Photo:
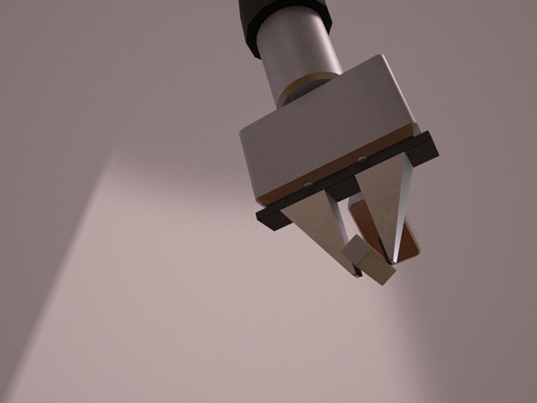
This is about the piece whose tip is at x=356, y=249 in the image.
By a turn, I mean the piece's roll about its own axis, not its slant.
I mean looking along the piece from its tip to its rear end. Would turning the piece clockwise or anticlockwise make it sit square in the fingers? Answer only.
Clockwise
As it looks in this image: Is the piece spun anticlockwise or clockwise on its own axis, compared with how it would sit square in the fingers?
Anticlockwise
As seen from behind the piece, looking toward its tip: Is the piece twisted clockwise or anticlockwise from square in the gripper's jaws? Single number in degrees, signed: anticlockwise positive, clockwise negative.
-26.9
